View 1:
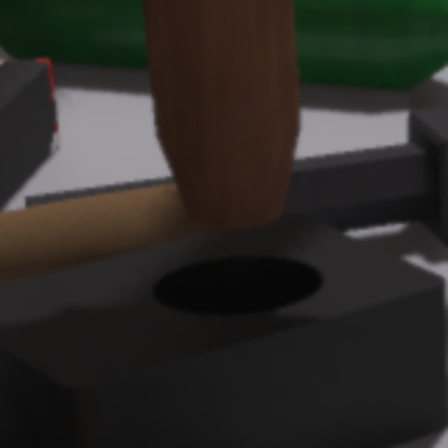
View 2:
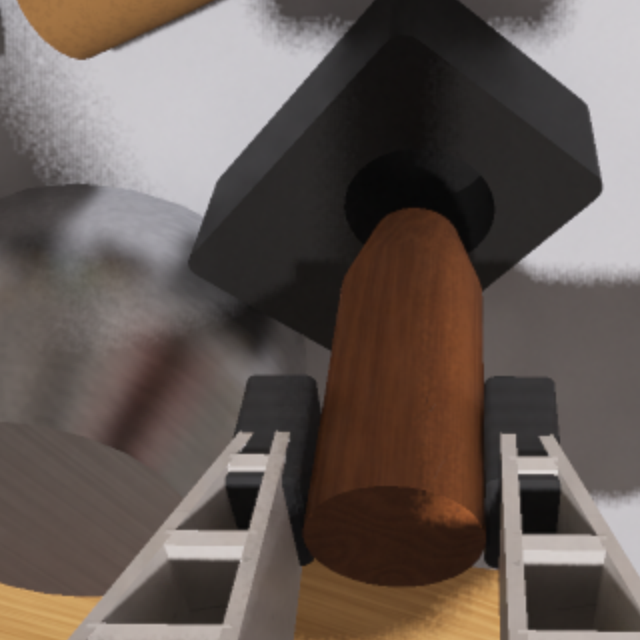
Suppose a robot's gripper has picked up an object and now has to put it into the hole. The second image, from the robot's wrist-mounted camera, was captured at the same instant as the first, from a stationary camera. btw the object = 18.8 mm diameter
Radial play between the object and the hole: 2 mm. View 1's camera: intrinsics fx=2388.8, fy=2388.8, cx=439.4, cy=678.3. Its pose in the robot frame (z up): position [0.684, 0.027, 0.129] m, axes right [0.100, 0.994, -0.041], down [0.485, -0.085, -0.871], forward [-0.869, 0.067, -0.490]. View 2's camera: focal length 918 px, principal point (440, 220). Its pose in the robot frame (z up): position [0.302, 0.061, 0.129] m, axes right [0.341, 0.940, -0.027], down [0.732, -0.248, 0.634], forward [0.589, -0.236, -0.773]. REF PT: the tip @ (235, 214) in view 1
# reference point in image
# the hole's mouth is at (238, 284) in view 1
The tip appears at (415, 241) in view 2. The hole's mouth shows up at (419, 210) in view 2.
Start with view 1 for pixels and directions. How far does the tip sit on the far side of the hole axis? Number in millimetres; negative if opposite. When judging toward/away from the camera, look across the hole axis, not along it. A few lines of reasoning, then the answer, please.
View 1: tip at (235, 214), hole at (238, 284)
View 2: tip at (415, 241), hole at (419, 210)
Let g be the gap along the axis, d the offset away from view 1's camera, and s the offset to the right in view 1
s ≈ 0.5 mm
In view 1 it looks 9.1 mm out along the axis: 0.94 g + 0.34 d = 9.1
In view 2 it looks 4.4 mm out along the axis: 0.63 g - 0.71 d - 0.32 s = 4.4
Solving: g = 9.1 mm, d = 1.6 mm
Final answer: 1.6
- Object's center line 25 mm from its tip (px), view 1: (219, 22)
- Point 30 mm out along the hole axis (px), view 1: (218, 58)
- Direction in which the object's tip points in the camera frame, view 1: [0.04, 0.87, 0.49]
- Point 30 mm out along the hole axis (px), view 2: (408, 359)
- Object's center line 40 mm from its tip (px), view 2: (398, 481)
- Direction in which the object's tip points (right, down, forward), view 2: [0.03, -0.63, 0.77]
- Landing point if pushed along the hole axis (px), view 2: (418, 201)
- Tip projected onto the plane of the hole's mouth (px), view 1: (241, 280)
